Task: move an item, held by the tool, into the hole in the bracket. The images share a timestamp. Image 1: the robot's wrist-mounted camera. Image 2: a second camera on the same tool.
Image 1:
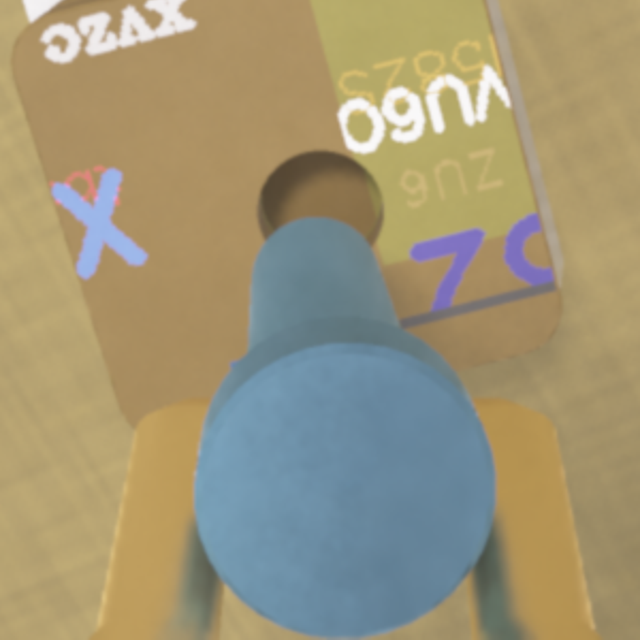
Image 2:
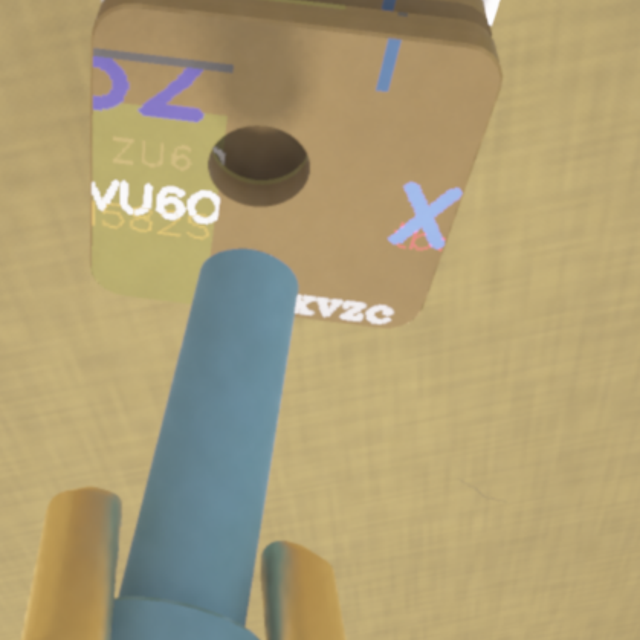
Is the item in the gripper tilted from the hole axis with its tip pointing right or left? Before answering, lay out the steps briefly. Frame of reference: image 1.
Tip at (315, 278)
30 mm back along its center line: (330, 381)
If it were straight, that would be at (306, 430)
The difference has a component of 21.1 px right
At about 13.85 px/mm, that's 21.1 / 13.85 = 1.5 mm
Its rear end leans asin(1.5 / 30) = 3° that way, so its tip points left
=> Left

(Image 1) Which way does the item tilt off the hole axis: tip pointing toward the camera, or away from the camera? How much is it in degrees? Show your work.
If it were straight, the item would be seen about 21° from end-on
It's seen about 14° from end-on
Its rear end leans 21 - 14 = 7° toward the camera, so its tip points away from the camera
=> Away, 7°

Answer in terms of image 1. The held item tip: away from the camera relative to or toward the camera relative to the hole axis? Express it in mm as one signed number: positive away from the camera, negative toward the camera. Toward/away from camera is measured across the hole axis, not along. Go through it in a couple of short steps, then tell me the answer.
Image 1: tip at (315, 278), hole at (320, 211)
Image 2: tip at (249, 277), hole at (258, 167)
Let g be the gap along the axis, d the offset away from image 1's camera, and s the offset to the right in image 1
s ≈ -0.1 mm
In image 1 it looks 6.3 mm out along the axis: 0.31 g + 0.95 d = 6.3
In image 2 it looks 13.3 mm out along the axis: 0.61 g - 0.73 d - 0.3 s = 13.3
Solving: g = 21.4 mm, d = -0.3 mm
=> -0.3
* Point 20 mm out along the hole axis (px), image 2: (250, 268)
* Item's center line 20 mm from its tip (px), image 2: (221, 417)
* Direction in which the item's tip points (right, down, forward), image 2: [0.19, -0.73, 0.65]
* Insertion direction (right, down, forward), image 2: [0.10, -0.67, 0.73]
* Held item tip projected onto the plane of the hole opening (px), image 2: (258, 170)
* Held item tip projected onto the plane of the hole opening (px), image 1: (319, 208)

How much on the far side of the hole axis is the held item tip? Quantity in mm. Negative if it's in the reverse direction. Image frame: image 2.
+0.4
